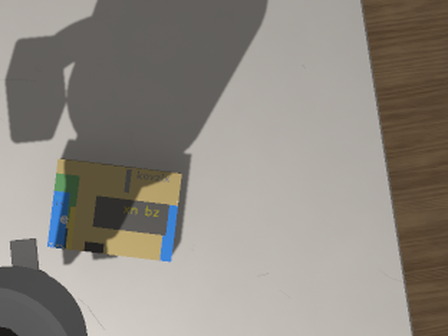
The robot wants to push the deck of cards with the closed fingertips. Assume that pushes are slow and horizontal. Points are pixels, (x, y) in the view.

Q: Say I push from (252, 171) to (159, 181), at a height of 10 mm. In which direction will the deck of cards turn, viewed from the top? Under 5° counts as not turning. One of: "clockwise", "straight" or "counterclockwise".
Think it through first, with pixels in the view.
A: In the view, it goes mostly left.
The center of mass is at (115, 209).
The push's line passes above the center of mass.
Pushing left, above the center of mass, turns it counterclockwise.
Answer: counterclockwise
